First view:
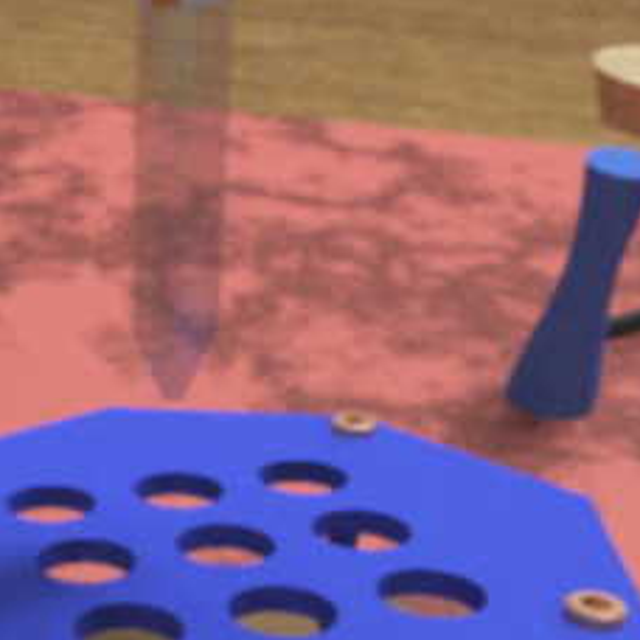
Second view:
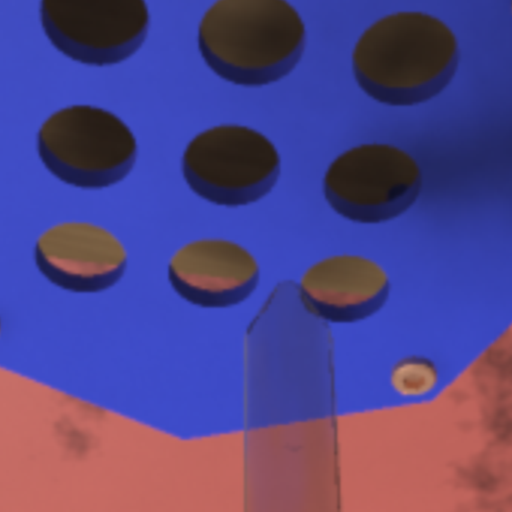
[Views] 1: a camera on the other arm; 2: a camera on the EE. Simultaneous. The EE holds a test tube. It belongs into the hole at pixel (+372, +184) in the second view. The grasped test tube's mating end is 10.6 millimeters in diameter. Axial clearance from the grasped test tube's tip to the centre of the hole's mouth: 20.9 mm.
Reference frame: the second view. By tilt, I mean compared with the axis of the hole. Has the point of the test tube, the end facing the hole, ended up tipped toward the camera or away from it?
Away from it
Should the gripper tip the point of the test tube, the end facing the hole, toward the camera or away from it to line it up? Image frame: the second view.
Toward the camera
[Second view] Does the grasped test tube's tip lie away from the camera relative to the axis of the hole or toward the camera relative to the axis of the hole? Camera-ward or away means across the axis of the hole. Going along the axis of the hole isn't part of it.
Toward
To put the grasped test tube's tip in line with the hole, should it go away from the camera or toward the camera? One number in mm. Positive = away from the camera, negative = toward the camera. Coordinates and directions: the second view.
+1
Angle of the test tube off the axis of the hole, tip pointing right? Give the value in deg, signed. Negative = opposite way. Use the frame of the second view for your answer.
-1.2
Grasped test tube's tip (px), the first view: (172,397)
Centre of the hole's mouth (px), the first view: (85,559)
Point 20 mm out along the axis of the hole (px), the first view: (87,415)
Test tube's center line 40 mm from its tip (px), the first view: (183,64)
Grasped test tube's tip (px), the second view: (286,287)
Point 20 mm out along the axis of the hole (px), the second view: (378,287)
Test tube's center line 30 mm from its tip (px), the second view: (291,467)
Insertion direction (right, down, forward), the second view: [0.02, -0.80, 0.60]
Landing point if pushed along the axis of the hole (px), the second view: (287,180)
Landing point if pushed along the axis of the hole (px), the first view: (167,546)
